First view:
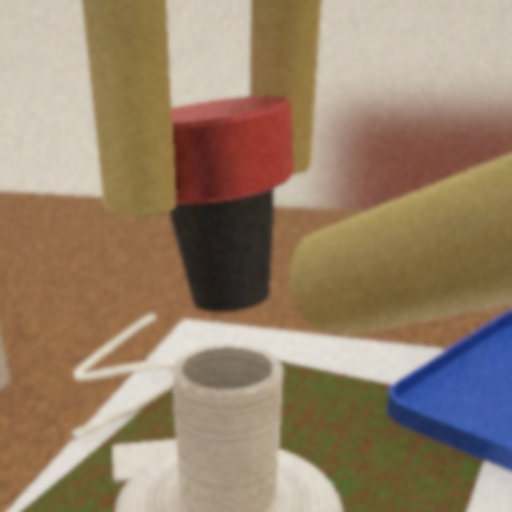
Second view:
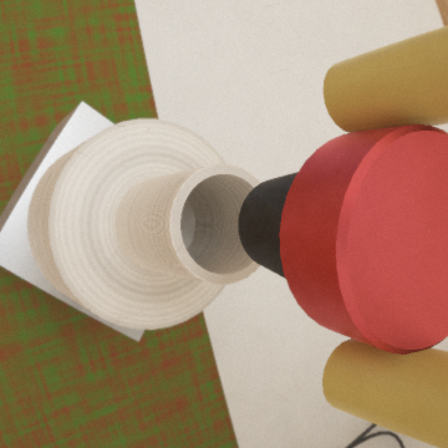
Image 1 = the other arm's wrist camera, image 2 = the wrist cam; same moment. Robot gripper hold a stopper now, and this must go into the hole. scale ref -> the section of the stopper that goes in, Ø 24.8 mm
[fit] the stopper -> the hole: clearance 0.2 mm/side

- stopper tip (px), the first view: [230, 297]
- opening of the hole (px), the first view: [227, 366]
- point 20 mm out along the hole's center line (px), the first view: [226, 297]
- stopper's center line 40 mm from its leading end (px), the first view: [213, 125]
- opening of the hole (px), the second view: [226, 224]
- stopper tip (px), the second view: [278, 223]
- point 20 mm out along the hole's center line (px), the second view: [272, 224]
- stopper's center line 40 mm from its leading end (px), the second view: [415, 239]
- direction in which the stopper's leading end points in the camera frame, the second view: [-0.47, -0.06, 0.88]
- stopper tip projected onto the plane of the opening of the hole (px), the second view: [230, 223]
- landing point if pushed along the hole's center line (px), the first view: [230, 368]

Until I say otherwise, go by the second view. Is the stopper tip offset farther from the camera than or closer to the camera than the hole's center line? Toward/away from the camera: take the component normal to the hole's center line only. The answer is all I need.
farther

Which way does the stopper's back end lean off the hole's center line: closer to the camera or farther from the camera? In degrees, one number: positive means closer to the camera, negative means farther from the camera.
4

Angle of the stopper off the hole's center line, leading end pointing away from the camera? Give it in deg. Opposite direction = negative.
4

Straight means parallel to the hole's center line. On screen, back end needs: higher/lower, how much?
Higher, 4°

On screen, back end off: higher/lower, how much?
Lower, 4°

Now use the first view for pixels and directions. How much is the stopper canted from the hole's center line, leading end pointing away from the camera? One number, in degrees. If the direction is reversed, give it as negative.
0
